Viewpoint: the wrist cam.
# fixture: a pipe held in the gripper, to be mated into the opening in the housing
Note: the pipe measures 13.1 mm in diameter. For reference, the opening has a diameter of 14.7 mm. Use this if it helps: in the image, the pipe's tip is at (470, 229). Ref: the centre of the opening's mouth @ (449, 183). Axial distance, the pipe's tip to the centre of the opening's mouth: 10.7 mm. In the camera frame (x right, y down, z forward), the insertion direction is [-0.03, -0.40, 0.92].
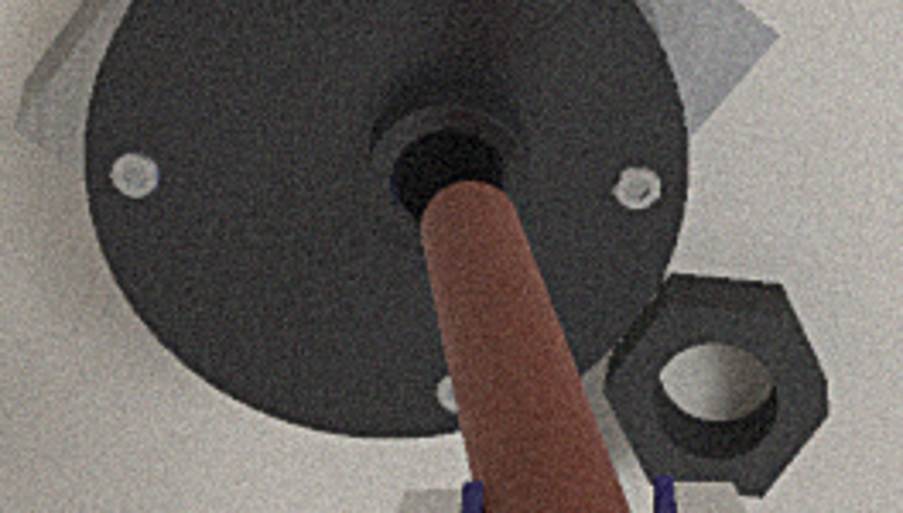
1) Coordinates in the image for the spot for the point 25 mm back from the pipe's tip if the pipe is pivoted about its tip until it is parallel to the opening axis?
(472, 312)

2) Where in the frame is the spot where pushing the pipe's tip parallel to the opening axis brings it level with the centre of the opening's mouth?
(469, 197)

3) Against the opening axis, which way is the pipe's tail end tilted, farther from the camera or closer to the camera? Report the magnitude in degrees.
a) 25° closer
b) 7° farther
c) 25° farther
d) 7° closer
d

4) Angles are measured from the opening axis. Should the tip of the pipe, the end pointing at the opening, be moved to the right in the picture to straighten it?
Yes

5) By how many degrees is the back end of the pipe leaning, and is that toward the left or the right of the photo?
4°, toward the right.

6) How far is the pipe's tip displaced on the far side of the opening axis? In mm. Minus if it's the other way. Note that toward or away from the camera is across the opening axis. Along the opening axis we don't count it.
2.1

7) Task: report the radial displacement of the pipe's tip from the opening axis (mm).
3.5
